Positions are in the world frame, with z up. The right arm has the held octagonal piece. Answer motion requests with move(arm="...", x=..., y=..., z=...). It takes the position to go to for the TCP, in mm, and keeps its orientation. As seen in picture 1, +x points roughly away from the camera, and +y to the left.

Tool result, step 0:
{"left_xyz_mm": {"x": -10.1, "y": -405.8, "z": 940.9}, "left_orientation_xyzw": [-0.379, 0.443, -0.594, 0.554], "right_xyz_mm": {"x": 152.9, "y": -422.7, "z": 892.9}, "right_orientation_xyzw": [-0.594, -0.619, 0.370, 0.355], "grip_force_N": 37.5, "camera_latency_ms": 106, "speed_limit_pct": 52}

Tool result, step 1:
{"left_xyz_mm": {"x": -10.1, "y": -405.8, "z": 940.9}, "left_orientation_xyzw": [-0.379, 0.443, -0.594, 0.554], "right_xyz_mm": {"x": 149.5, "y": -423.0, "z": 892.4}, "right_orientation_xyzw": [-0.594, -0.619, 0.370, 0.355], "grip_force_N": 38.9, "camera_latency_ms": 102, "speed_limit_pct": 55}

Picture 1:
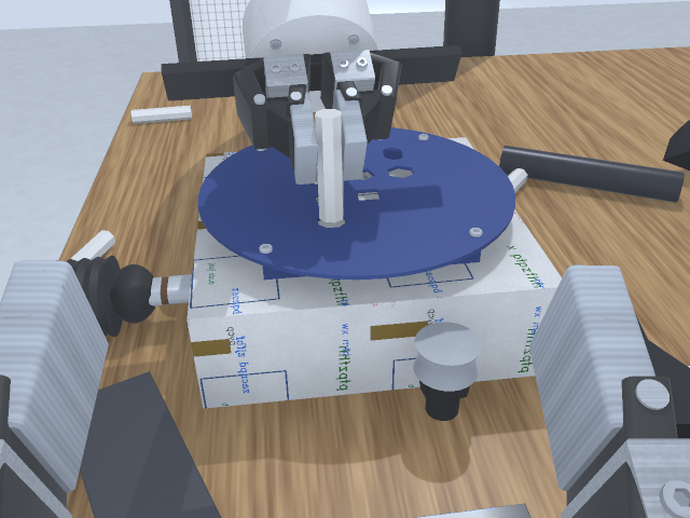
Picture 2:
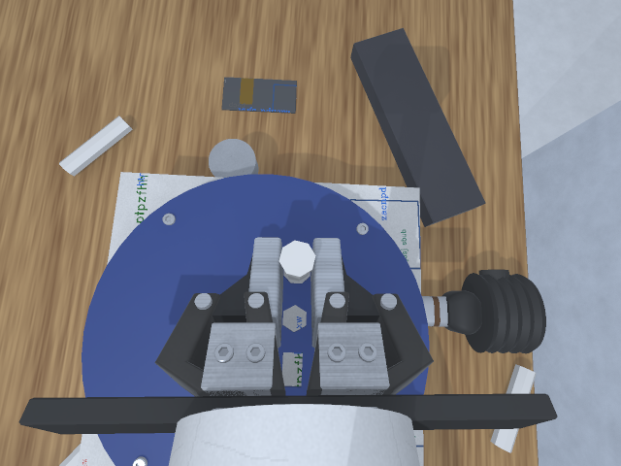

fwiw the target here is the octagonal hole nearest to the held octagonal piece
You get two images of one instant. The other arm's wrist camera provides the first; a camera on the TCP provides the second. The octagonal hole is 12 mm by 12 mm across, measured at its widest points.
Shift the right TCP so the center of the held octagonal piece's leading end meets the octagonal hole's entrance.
move(arm="right", x=150.0, y=-423.0, z=890.2)
